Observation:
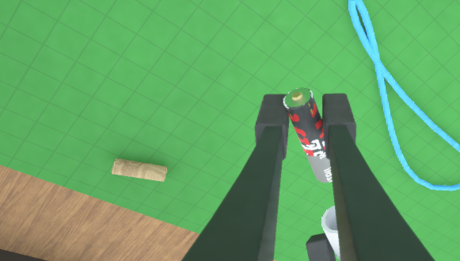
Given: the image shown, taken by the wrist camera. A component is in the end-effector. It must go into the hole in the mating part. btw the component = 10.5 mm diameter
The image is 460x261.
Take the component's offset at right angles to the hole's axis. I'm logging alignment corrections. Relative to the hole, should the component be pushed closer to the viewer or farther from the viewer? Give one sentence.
It should be pushed closer to the viewer.
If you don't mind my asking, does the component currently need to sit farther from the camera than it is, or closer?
closer
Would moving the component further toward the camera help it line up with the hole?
Yes
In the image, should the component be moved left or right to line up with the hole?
Left
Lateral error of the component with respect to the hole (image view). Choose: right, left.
Right
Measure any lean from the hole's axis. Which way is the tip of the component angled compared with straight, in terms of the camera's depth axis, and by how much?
Away from the camera, 6°
